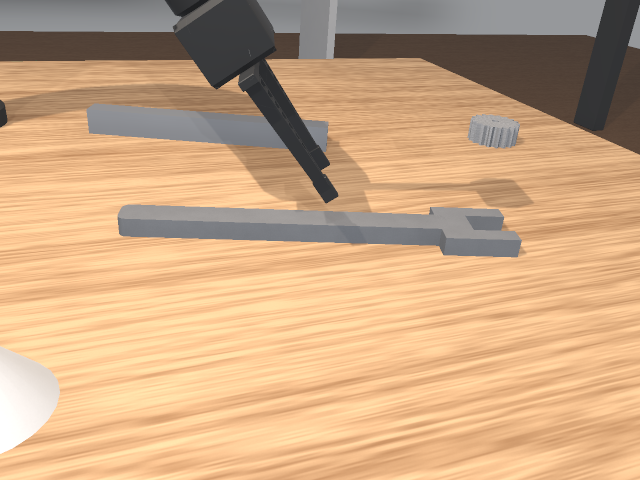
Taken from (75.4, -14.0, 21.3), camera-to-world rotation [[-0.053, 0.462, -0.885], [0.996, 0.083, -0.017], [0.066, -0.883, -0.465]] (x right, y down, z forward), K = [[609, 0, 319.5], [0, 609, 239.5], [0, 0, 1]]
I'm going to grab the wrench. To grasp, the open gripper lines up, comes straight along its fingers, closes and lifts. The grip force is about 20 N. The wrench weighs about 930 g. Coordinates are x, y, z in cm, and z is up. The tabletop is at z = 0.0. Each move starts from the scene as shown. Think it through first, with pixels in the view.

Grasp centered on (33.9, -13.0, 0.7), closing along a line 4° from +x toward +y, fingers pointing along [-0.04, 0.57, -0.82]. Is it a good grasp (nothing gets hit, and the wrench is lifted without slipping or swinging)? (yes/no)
Open fingertips: (342, 213) and (346, 244)
Their height above the table: 0.7 cm
Way in: clear.
The fingers overlap it by 1.2 cm from their tips.
Width at the pads: 2.5 cm
Once gripped, the pads press on it head-on.
Weight: about 930 g
Center of mass: (337, 226)
The pads can hold that.
Answer: yes

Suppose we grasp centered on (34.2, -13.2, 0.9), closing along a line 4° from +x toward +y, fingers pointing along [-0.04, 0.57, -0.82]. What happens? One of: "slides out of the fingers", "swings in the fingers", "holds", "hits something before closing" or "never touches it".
Open fingertips: (340, 211) and (343, 243)
Their height above the table: 0.9 cm
Way in: clear.
The fingers overlap it by 0.9 cm from their tips.
Width at the pads: 2.4 cm
Once gripped, the pads press on it head-on.
Weight: about 930 g
Center of mass: (337, 226)
The pads can hold that.
Answer: holds

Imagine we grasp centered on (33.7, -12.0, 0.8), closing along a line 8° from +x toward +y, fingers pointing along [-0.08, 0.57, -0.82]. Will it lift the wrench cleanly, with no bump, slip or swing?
Open fingertips: (352, 211) and (362, 242)
Their height above the table: 0.8 cm
Way in: clear.
The fingers overlap it by 1.1 cm from their tips.
Width at the pads: 2.4 cm
Once gripped, the pads press on it head-on.
Weight: about 930 g
Center of mass: (337, 226)
The pads can hold that.
Answer: Yes.
